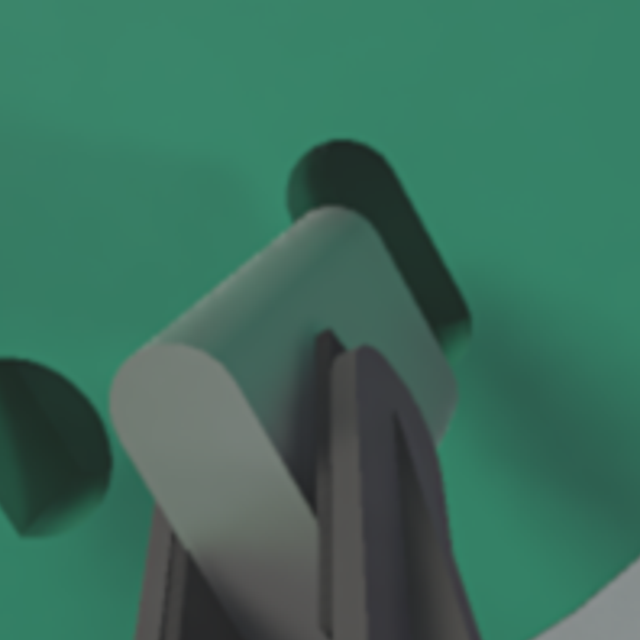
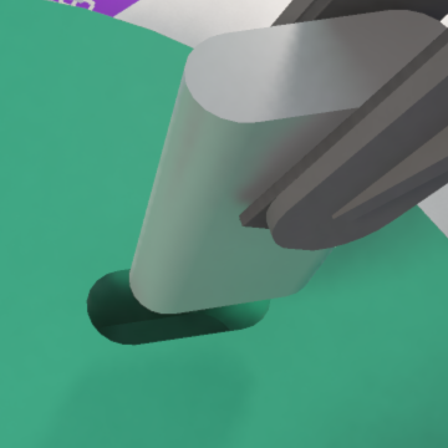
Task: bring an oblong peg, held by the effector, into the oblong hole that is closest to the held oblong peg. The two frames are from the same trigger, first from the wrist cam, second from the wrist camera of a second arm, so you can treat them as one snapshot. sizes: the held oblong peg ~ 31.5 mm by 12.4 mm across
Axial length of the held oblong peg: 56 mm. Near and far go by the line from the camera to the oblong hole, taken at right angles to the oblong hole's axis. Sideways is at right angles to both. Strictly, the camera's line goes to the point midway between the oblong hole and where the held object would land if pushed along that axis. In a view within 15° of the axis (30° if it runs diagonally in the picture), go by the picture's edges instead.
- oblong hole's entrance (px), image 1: (379, 262)
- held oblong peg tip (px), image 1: (372, 325)
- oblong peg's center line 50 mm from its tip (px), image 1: (251, 482)
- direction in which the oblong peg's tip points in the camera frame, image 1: [0.26, -0.34, 0.90]
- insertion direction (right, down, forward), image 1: [0.20, -0.34, 0.92]
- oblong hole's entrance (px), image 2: (178, 299)
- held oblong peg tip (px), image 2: (220, 271)
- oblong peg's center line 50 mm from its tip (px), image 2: (309, 94)
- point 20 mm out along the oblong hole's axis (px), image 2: (199, 246)
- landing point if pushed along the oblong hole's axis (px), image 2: (205, 302)
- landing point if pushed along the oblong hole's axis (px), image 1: (387, 298)
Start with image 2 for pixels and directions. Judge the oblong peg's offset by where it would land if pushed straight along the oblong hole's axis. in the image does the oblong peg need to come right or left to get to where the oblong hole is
left
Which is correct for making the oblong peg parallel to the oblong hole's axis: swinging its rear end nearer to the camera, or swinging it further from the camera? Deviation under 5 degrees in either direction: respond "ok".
ok
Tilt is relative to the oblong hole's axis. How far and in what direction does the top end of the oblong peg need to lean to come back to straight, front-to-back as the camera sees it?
3° away from the camera
